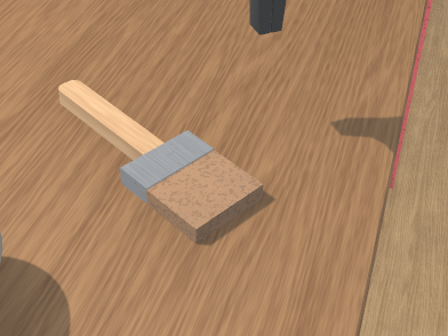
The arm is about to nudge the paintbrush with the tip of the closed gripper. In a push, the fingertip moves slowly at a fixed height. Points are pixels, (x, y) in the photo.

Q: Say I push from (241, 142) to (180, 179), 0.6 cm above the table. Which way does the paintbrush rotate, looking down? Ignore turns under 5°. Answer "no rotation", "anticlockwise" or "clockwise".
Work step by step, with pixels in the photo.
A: In the photo, it goes mostly left.
The center of mass is at (159, 159).
The push's line passes below the center of mass.
Pushing left, below the center of mass, turns it clockwise.
Answer: clockwise
